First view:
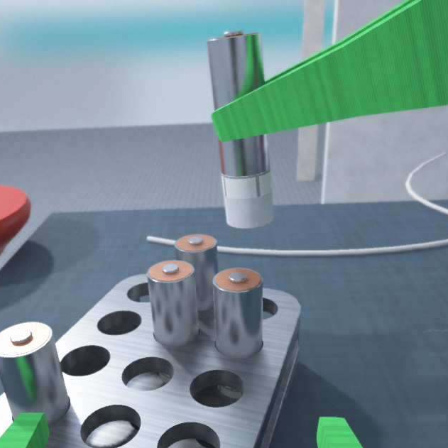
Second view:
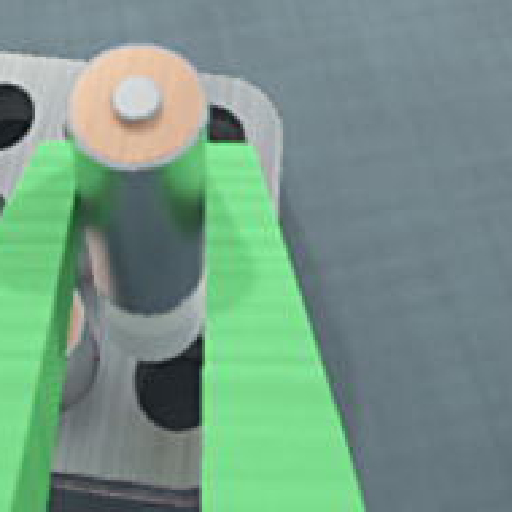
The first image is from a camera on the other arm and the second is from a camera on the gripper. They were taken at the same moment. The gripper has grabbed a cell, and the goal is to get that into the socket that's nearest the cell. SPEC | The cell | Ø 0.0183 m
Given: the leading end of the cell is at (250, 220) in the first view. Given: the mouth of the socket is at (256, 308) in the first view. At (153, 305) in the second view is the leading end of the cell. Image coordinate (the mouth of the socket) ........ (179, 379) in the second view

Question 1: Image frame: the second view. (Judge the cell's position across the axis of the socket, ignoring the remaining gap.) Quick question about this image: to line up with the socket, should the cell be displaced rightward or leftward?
It should be displaced rightward.

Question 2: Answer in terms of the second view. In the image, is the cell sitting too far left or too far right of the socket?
Left

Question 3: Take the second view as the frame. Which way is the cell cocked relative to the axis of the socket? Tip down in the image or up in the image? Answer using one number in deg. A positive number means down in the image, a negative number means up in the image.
5

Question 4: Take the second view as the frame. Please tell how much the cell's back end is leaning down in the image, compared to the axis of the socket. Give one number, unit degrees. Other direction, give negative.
-5

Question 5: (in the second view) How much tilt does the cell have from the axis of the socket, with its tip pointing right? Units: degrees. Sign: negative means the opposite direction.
0

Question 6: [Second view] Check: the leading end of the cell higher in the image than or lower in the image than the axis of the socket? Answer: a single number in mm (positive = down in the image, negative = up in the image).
-1.8

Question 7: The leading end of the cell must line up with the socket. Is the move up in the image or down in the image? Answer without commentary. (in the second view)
down
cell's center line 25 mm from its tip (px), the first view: (244, 156)
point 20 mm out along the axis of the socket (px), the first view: (256, 267)
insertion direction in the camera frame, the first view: [0.05, 0.88, 0.47]
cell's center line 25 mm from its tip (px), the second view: (148, 242)
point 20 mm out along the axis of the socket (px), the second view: (176, 352)
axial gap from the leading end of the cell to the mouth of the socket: 42.6 mm
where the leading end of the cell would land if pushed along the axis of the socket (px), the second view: (162, 369)
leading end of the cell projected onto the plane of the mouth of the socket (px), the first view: (250, 312)

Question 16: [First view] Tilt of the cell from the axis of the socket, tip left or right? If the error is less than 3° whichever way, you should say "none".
right

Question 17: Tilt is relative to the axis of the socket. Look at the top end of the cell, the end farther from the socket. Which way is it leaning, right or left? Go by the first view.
Left
